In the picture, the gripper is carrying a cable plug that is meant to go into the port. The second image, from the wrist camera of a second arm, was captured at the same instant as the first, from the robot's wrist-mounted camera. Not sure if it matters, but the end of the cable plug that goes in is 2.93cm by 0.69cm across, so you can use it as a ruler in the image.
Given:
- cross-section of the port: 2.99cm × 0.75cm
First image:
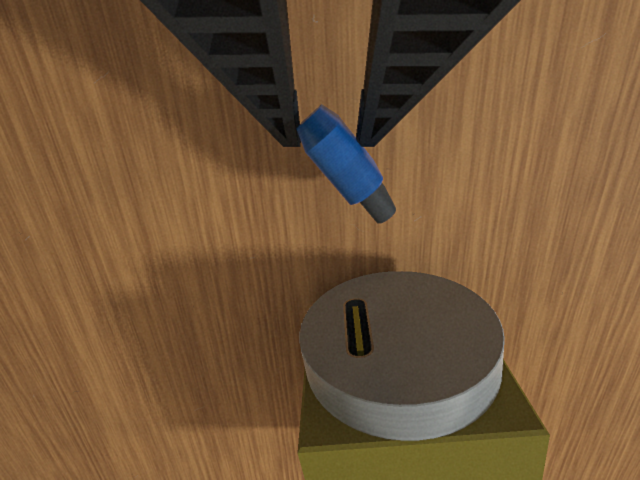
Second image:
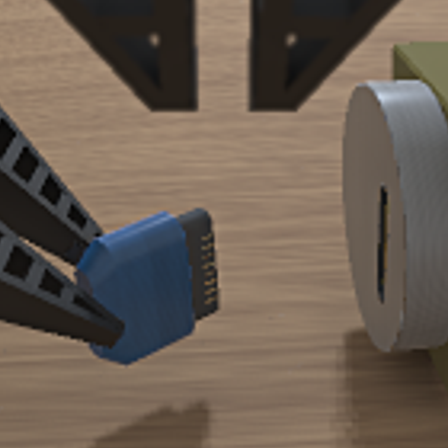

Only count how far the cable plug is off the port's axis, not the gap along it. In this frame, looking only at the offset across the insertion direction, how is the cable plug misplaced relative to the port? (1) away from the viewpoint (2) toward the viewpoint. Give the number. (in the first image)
1

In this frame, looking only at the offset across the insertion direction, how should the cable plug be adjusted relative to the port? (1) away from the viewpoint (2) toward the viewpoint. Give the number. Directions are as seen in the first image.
2

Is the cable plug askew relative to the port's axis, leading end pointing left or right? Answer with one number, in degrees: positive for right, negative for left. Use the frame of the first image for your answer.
32

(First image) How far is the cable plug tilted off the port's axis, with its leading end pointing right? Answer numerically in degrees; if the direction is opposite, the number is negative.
32

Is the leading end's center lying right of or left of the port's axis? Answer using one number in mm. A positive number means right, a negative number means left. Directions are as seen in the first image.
12
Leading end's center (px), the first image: [381, 203]
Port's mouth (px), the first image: [357, 324]
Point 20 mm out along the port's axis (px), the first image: [350, 276]
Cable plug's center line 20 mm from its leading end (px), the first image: [342, 155]
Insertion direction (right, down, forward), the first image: [0.16, 0.90, 0.41]
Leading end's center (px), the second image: [208, 260]
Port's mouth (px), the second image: [382, 244]
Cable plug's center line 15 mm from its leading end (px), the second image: [159, 282]
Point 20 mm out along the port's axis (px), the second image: [299, 251]
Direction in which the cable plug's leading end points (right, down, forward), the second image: [0.81, -0.40, 0.44]
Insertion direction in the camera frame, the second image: [0.99, -0.10, 0.03]
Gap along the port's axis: 41 mm
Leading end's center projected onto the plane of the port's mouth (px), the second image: [369, 246]
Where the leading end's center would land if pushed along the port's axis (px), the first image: [390, 307]
